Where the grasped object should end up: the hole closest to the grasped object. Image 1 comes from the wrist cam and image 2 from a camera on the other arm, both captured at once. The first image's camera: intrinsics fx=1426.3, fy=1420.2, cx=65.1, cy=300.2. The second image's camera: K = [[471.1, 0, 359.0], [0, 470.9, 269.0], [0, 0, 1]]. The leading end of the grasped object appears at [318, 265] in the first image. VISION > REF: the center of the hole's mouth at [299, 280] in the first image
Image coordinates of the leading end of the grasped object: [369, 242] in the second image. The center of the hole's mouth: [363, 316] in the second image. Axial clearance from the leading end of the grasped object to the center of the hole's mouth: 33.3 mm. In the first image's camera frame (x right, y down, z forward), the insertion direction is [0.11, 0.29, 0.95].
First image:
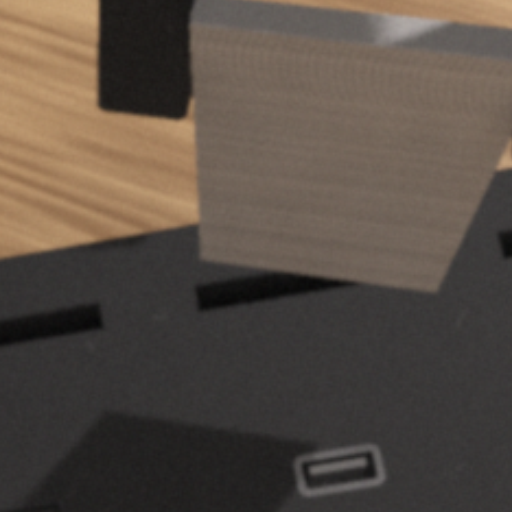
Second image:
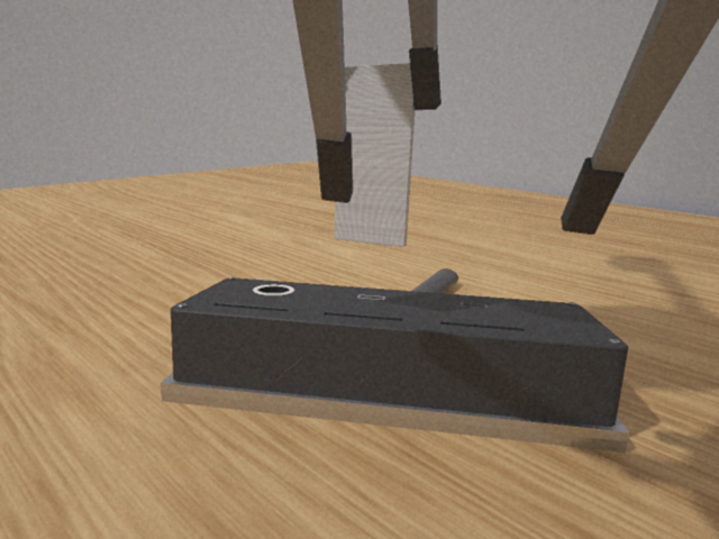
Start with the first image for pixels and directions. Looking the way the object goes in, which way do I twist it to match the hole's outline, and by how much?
Counterclockwise, 19°
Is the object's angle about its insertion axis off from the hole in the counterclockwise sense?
No.
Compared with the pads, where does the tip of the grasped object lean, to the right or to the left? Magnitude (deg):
1° right
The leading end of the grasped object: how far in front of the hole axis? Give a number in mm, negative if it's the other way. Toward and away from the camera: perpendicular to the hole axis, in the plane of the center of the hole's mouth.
7.7
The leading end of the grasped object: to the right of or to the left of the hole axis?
Right
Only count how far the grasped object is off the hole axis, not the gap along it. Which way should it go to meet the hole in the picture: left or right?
Left
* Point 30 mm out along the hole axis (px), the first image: [308, 223]
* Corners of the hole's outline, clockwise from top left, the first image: [194, 286], [399, 250], [405, 275], [199, 310]
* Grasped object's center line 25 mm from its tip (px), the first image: [330, 208]
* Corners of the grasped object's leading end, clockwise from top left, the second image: [334, 239], [337, 238], [406, 246], [403, 247]
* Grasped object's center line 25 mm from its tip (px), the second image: [371, 188]
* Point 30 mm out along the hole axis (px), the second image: [366, 252]
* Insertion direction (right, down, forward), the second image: [-0.04, 0.98, 0.20]
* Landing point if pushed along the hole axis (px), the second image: [366, 311]
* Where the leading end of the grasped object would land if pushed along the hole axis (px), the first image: [306, 324]
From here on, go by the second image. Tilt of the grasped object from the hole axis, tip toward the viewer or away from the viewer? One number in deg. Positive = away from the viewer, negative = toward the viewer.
0
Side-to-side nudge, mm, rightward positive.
-1.3 mm
